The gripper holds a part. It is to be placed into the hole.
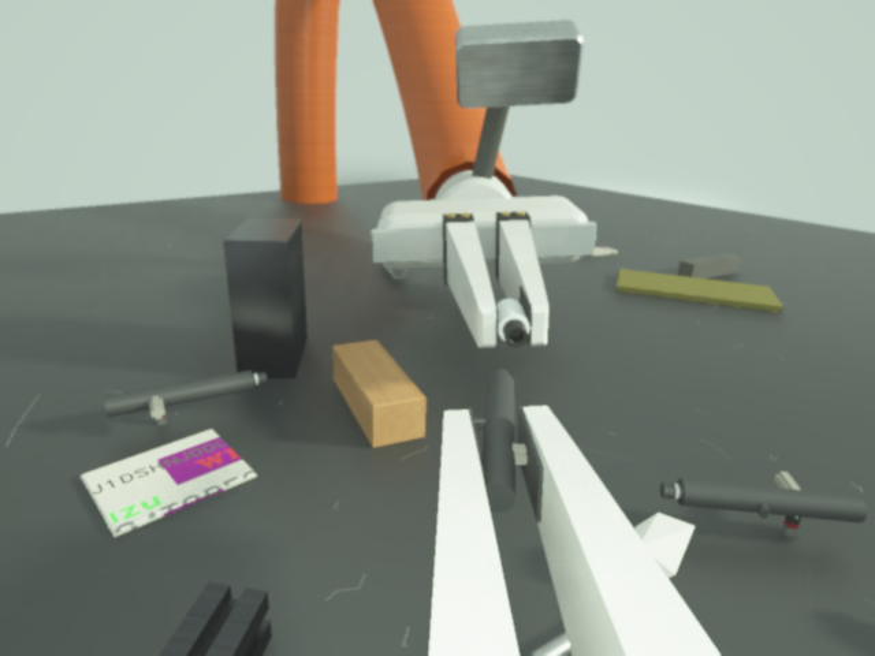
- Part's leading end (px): (501, 375)
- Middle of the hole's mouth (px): (516, 336)
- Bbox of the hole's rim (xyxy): [509, 330, 523, 343]
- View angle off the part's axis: 27°
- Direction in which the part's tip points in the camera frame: [0.12, -0.39, 0.91]
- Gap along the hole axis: 28.6 mm
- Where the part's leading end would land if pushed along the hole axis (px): (491, 338)
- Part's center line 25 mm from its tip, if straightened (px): (511, 417)
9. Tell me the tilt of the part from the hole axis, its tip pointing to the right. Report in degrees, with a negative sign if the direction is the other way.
7
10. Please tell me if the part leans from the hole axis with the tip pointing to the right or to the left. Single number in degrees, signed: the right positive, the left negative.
7
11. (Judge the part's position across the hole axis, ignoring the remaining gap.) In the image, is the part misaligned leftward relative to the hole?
Yes
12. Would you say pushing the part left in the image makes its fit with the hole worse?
Yes
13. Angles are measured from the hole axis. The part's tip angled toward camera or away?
away
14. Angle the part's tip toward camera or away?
toward
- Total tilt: 8°
